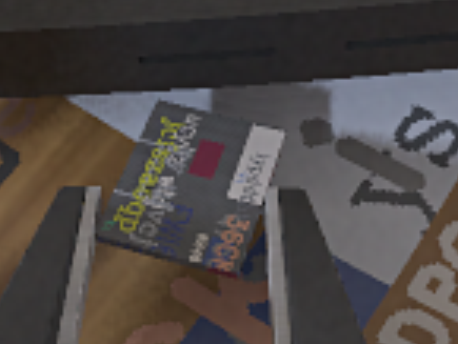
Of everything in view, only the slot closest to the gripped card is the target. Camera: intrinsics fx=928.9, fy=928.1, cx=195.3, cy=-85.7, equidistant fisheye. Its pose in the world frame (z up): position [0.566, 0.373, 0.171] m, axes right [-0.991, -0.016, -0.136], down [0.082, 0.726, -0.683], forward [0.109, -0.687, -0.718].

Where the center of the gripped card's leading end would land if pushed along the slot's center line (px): [221, 84]
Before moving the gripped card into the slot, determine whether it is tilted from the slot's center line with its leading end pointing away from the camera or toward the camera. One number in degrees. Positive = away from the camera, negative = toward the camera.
12
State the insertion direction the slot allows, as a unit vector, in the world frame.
[0.00, -1.00, 0.00]
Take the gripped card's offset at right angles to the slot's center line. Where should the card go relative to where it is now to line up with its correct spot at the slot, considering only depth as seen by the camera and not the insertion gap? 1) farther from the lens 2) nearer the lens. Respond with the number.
2
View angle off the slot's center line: 55 degrees
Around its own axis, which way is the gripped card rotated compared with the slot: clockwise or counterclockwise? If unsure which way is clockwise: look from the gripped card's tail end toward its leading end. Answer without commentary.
Clockwise
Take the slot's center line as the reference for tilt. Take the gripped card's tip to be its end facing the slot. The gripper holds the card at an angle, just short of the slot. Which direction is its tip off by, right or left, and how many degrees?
Right, 16 degrees
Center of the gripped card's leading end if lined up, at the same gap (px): [206, 90]
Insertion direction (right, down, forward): [0.02, -0.73, 0.69]
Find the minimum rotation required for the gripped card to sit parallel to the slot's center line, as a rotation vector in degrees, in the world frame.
[-14, 0, 15]
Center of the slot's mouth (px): [206, 56]
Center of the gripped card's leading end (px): [221, 117]
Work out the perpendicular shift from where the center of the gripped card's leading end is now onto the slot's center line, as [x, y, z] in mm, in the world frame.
[1.4, 0.0, 9.5]
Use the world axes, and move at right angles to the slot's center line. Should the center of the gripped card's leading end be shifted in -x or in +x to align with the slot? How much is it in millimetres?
+x, 1.4 mm
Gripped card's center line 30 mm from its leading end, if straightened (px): [221, 272]
